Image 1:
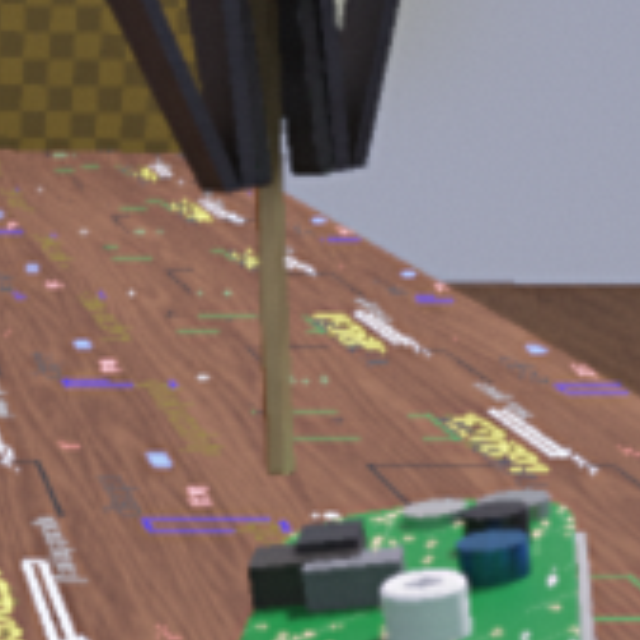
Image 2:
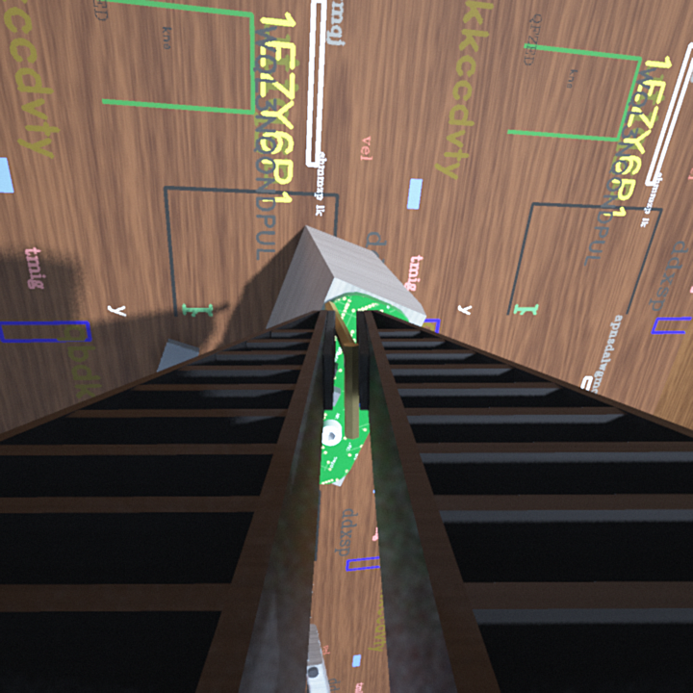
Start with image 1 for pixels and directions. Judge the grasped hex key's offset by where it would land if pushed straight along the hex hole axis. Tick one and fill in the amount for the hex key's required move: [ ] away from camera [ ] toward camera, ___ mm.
Toward camera, 43.0 mm

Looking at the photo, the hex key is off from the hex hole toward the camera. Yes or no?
No

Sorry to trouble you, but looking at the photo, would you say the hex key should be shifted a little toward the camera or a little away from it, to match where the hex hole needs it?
toward

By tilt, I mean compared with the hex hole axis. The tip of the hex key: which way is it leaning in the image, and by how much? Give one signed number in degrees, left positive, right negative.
5°

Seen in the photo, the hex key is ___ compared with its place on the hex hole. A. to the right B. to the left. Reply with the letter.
B

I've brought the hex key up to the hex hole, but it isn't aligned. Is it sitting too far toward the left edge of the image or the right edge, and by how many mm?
The left edge, 11.9 mm

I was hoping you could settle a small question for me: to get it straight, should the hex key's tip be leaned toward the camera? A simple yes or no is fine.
No

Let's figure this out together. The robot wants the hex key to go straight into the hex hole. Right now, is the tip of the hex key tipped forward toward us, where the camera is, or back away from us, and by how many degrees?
Forward toward us, 8 degrees.

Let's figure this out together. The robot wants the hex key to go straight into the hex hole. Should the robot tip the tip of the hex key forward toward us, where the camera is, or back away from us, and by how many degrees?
Back away from us, 8 degrees.
